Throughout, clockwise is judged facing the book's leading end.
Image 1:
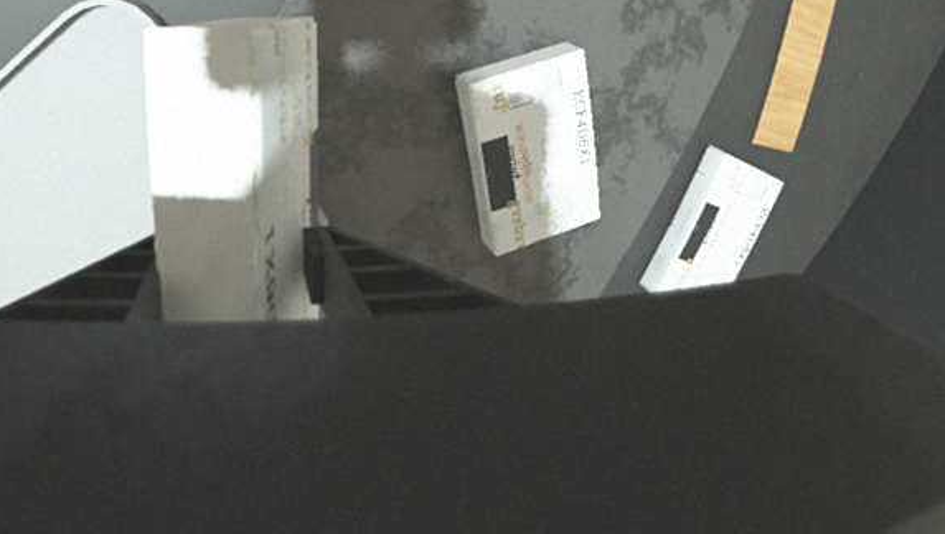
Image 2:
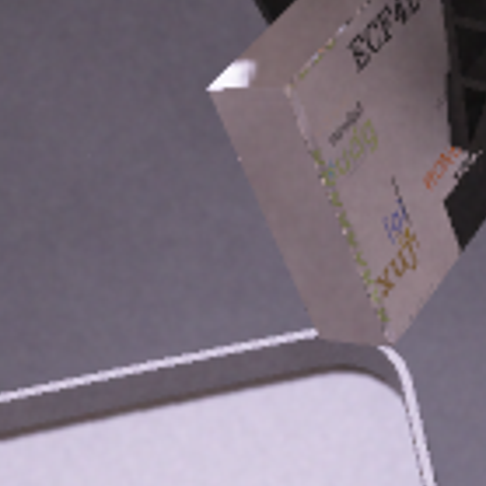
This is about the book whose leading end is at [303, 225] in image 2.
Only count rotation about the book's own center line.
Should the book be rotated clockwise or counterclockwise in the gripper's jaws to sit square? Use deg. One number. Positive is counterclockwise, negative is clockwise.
-14.9
